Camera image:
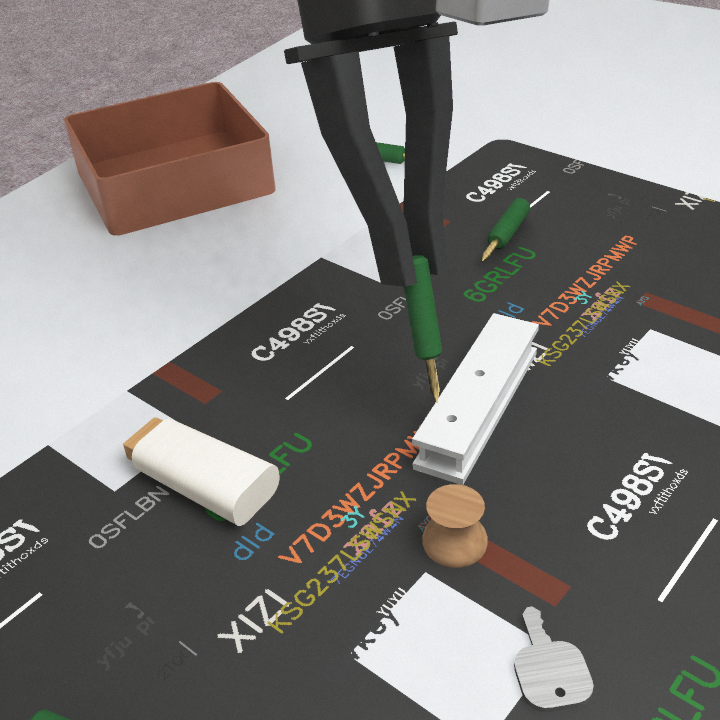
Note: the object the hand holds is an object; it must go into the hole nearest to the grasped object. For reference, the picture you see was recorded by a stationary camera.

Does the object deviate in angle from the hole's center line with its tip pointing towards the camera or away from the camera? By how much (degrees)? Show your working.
If it were straight, the object would be seen about 48° from end-on
It's seen about 70° from end-on
Its upper end leans 70 - 48 = 22° away from the camera, so its tip points towards the camera
Answer: towards, 22°
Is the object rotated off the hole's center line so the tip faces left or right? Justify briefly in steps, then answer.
Tip at [437, 402]
50 mm back along its center line: [420, 304]
If it were straight, that would be at [437, 321]
The difference has a component of 16.8 px left
At about 2.16 px/mm, that's 16.8 / 2.16 = 7.8 mm
Its upper end leans asin(7.8 / 50) = 9° that way, so its tip points right
Answer: right
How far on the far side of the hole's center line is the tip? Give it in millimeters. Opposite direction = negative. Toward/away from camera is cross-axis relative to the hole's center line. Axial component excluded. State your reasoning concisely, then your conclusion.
Tip at [437, 402], hole at [451, 418]
Gap along the axis ≈ 2.2 mm
Pushed straight in, it lands at [437, 406]
Its miss has a component of 12.1 px away from the camera
Scale that way ≈ 1.4 px/mm
Offset = 12.1 / 1.4 = 8.6 mm
Answer: +8.6
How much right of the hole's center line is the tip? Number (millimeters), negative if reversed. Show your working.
Tip at [437, 402], hole at [451, 418]
Gap along the axis ≈ 2.2 mm
Pushed straight in, it lands at [437, 406]
Its miss has a component of 14.7 px left
Scale that way ≈ 2.07 px/mm
Offset = 14.7 / 2.07 = 7.1 mm
Answer: -7.1
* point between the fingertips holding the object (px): [414, 277]
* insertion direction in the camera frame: [0.05, 0.77, 0.63]
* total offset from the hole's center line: 11.2 mm
